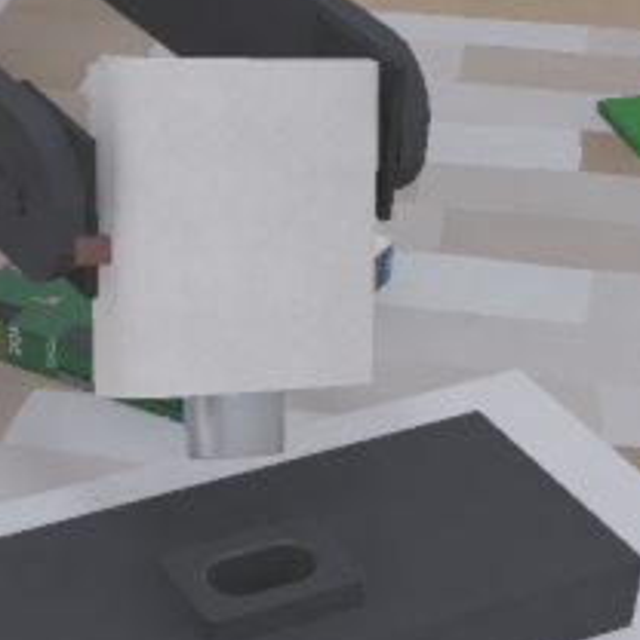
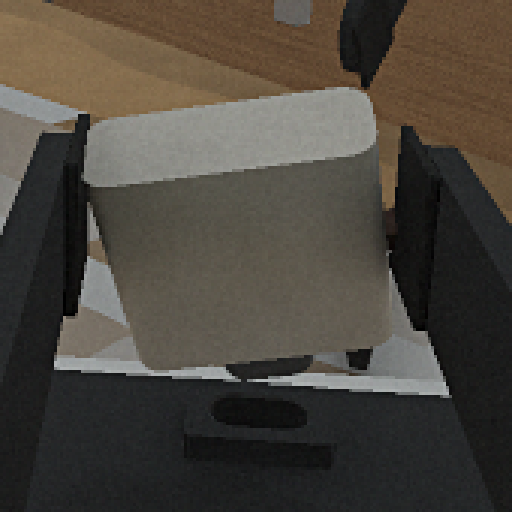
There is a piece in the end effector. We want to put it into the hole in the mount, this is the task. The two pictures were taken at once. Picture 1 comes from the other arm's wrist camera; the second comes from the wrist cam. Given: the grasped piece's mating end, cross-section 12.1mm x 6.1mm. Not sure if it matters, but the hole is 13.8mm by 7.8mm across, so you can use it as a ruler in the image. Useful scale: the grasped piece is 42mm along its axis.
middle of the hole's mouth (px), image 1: x=261, y=567
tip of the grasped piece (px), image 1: x=235, y=455
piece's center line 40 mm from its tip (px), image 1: x=234, y=79
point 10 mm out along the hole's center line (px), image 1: x=265, y=494
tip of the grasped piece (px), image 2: x=269, y=360
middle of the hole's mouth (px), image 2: x=259, y=410
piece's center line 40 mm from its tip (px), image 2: x=227, y=146
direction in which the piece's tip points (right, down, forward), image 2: [0.18, 0.73, 0.65]
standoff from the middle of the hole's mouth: 12 mm
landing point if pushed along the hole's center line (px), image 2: x=264, y=436
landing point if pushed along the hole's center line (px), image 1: x=232, y=540
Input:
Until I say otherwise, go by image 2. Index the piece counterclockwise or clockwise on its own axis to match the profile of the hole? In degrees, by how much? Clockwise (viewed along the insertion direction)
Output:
clockwise, 3.0°
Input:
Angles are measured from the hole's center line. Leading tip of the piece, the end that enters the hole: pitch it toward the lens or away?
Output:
Toward the lens
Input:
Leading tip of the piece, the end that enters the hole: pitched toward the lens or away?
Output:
Away
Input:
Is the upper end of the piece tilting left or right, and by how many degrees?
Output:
Left, 8.9 degrees
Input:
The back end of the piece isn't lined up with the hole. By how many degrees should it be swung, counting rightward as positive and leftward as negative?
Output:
+8.9°
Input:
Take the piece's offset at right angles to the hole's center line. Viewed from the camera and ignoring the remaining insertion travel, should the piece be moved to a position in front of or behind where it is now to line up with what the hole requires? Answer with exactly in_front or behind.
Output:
behind
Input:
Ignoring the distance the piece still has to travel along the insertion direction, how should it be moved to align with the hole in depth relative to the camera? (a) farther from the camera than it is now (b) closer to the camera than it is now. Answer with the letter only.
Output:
a
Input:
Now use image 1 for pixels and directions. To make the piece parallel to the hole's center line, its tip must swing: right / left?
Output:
left
